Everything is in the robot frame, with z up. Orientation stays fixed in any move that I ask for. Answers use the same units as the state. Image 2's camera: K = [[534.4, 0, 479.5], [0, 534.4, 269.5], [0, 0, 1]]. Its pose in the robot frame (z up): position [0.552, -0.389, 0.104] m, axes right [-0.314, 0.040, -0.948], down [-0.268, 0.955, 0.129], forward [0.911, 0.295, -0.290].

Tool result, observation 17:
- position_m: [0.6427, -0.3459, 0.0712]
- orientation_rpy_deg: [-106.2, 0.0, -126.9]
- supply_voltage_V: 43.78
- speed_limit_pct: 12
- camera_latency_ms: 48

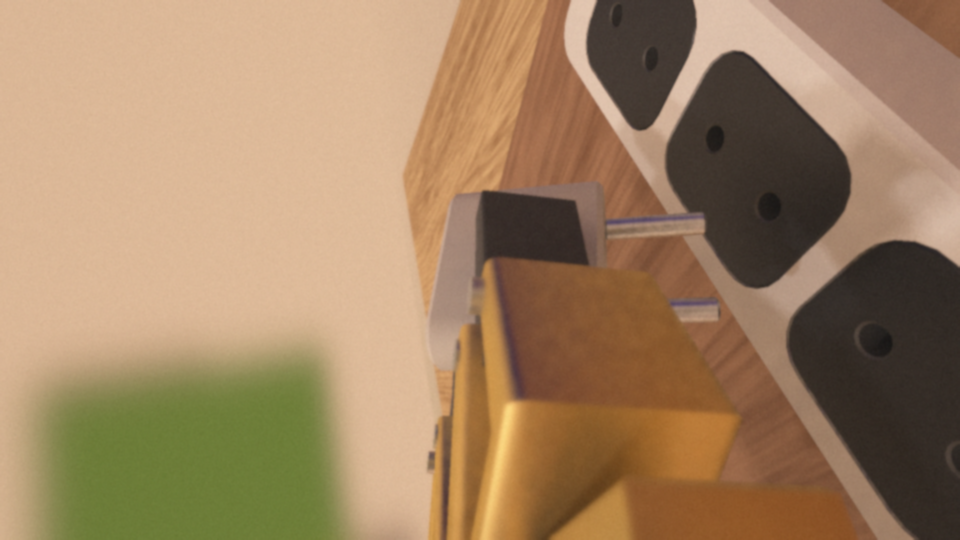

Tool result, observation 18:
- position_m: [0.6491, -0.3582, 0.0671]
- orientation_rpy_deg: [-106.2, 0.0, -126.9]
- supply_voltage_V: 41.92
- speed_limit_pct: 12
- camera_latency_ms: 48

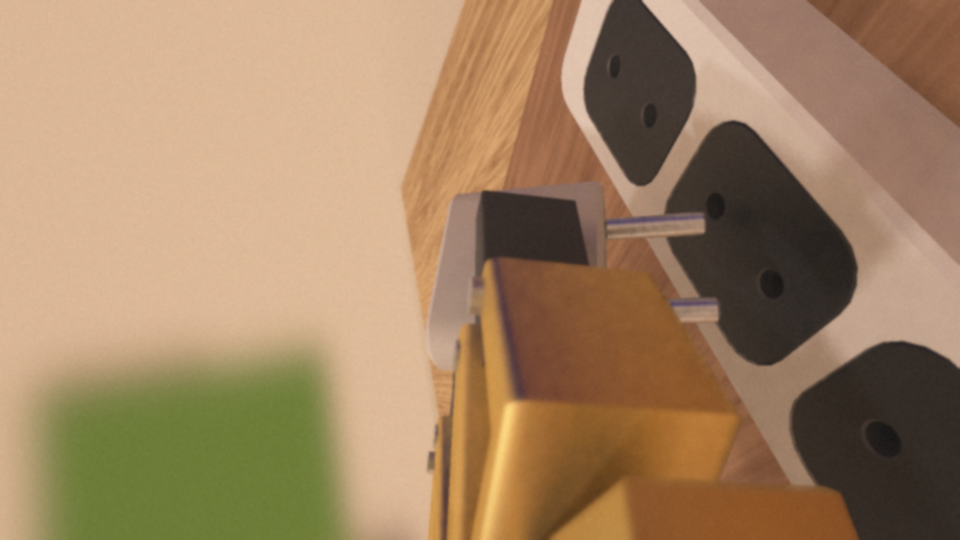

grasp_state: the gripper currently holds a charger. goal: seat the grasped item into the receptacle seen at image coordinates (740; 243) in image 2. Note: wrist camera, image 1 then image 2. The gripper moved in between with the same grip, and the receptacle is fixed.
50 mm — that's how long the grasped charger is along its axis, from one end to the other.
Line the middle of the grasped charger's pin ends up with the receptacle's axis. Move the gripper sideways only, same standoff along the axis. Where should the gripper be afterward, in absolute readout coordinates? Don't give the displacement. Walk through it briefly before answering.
Now at [0.6491, -0.3582, 0.0671]
Move by [0.0014, -0.0026, 0.0000]
x: 0.6491 + 0.0014 = 0.6505
y: -0.3582 - 0.0026 = -0.3608
z: 0.0671 + 0.0000 = 0.0671
Answer: [0.6505, -0.3608, 0.0671]
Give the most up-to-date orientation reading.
[-106.2, 0.0, -126.9]
